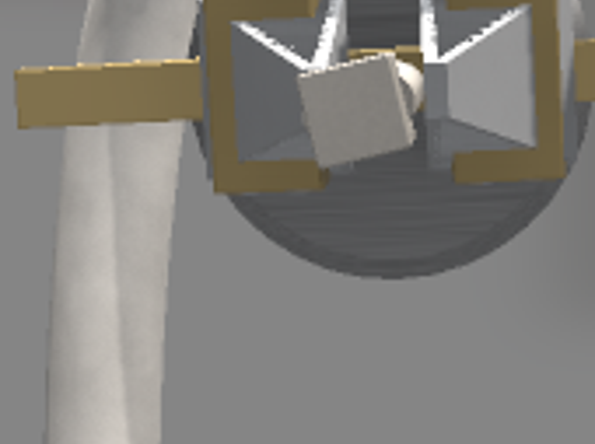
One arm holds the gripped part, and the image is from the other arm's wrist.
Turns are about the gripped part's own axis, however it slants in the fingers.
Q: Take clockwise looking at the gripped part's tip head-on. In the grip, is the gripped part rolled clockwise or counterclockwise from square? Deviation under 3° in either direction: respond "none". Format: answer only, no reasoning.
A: counterclockwise
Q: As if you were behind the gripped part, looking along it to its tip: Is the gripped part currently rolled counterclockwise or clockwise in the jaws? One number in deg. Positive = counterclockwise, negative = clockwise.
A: -11
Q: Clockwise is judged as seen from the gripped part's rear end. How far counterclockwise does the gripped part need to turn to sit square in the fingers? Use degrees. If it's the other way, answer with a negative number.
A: 11
